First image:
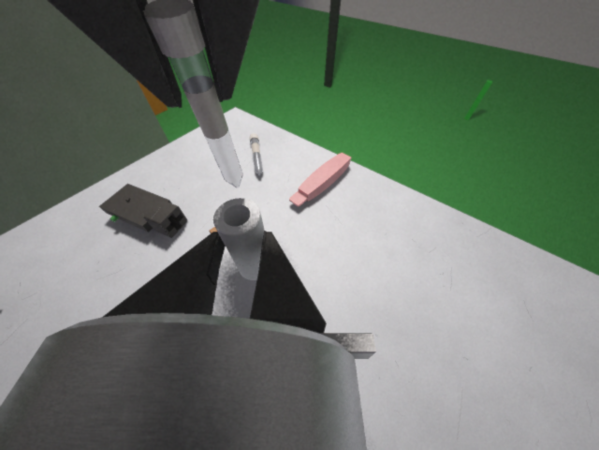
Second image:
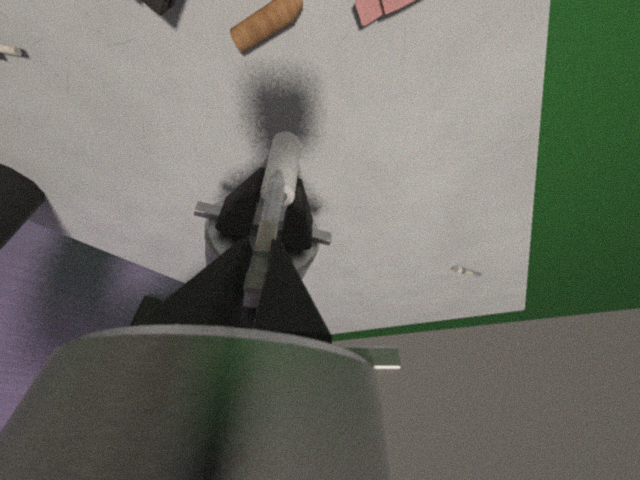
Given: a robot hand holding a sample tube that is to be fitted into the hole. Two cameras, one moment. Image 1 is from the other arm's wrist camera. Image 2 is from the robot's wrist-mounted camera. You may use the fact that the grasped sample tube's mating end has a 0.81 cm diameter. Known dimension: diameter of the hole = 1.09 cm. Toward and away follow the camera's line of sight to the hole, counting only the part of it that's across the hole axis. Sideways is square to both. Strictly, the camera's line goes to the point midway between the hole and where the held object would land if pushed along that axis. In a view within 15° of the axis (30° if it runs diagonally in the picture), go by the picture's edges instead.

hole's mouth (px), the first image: [236, 215]
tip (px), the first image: [237, 186]
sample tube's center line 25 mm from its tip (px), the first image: [219, 141]
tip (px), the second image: [278, 174]
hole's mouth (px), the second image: [277, 195]
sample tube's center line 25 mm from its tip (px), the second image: [270, 216]
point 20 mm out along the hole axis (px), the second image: [272, 224]
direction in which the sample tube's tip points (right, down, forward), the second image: [0.07, -0.89, 0.46]
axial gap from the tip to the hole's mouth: 0.3 mm
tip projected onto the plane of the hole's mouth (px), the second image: [278, 174]
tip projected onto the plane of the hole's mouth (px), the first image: [237, 186]
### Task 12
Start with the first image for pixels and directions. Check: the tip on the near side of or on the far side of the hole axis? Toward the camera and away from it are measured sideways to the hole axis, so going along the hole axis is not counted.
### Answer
far side
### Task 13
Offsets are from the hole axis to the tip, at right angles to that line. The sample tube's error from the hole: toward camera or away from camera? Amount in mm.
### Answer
Away from camera, 15.4 mm.
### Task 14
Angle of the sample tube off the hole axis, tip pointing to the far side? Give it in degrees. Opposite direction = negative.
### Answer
6
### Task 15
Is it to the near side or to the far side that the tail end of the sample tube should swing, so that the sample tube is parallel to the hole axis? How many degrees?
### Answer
6 deg to the far side
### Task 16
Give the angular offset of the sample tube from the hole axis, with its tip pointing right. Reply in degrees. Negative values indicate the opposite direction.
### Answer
2
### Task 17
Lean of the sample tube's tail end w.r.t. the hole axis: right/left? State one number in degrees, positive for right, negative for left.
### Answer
-2
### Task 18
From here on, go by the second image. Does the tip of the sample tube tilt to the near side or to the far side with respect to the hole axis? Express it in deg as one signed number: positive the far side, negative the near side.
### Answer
-7
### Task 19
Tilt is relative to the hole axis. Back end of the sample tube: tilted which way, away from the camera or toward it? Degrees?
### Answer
Away from the camera, 7°
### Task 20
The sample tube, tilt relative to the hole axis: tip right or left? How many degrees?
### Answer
0 deg
